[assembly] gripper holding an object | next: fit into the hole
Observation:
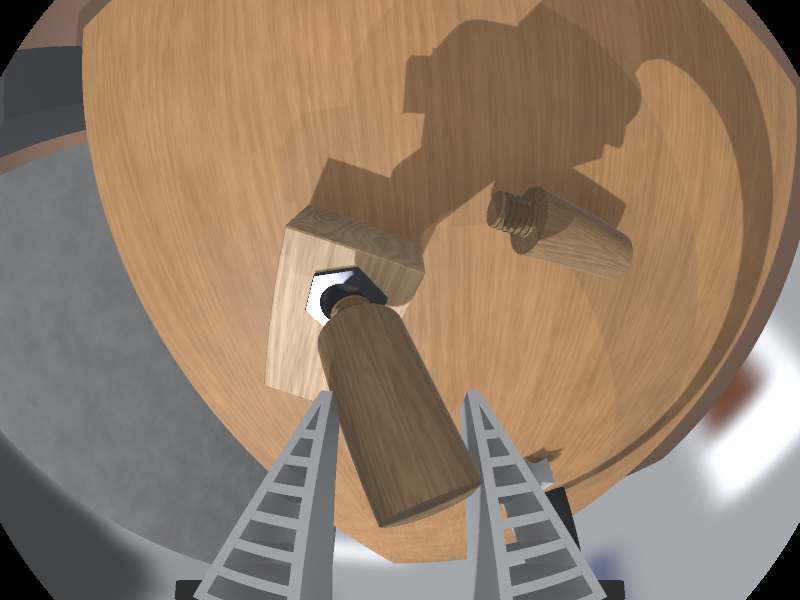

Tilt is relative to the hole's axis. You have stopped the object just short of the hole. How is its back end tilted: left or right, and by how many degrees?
Right, 20°
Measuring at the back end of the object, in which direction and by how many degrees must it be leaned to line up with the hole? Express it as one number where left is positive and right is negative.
+20°
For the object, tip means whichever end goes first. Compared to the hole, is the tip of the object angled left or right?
Left.
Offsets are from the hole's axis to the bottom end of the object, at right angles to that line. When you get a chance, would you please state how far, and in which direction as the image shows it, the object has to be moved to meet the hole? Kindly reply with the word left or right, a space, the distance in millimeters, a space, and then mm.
left 3.2 mm
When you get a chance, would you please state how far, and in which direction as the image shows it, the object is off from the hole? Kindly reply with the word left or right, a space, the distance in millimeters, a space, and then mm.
right 3.2 mm
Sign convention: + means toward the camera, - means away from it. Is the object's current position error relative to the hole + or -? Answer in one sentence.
The error is +.
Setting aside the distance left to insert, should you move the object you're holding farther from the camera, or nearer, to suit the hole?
Farther
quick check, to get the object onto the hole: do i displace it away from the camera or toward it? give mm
away from the camera, 1.5 mm
